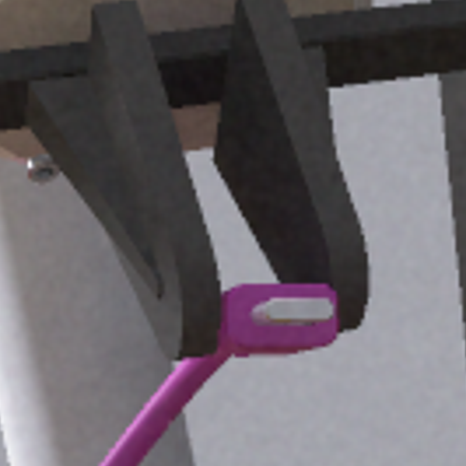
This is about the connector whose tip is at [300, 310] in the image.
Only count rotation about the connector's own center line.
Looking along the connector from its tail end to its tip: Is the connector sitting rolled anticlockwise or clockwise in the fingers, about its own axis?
anticlockwise
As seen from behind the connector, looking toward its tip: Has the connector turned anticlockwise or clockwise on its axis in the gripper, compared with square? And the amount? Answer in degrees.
9° anticlockwise
